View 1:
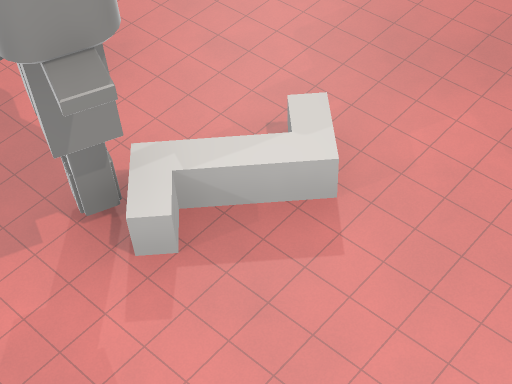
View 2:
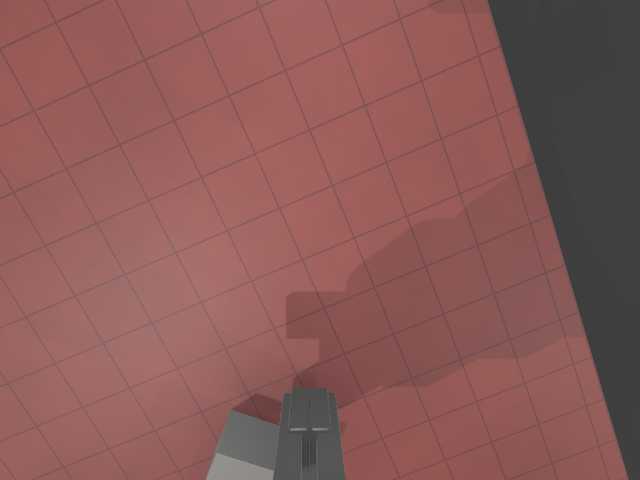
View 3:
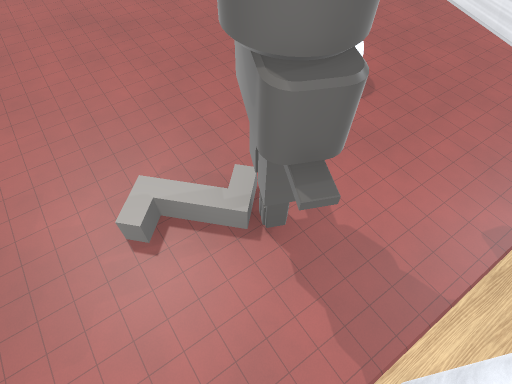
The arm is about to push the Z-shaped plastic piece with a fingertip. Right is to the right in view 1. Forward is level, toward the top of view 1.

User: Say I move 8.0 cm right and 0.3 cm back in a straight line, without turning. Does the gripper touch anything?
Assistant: Yes.
